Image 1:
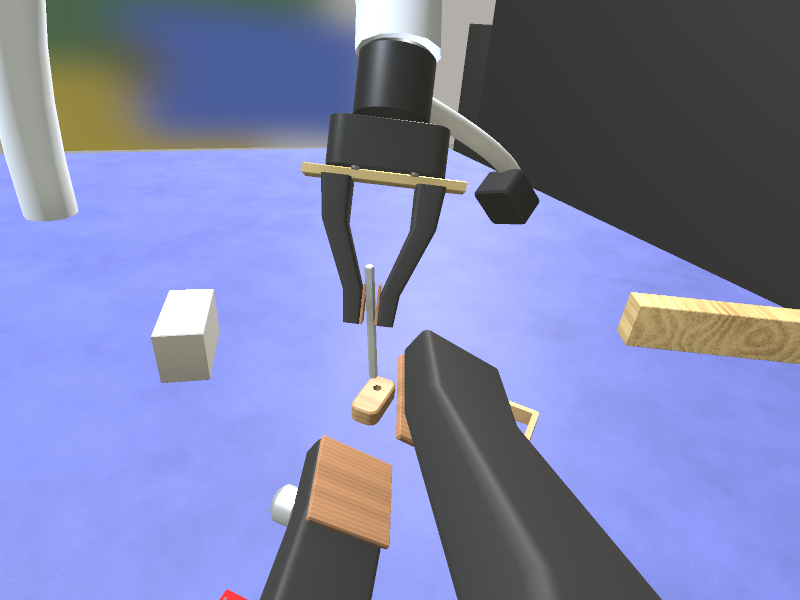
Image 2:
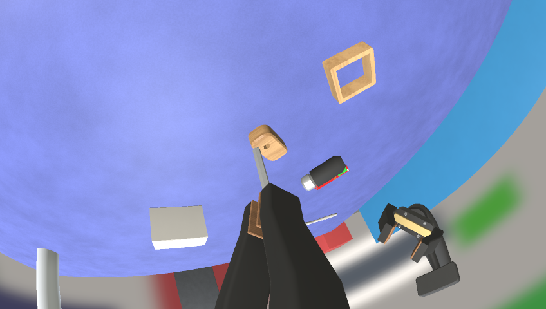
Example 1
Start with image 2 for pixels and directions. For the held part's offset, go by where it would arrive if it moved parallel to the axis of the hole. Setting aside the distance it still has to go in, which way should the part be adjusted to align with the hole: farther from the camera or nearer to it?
Farther
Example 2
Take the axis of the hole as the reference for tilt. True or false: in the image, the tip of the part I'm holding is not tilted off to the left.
True
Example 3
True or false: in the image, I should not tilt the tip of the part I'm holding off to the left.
False
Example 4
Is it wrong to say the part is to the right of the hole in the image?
Yes
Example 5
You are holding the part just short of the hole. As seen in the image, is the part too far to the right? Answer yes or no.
No
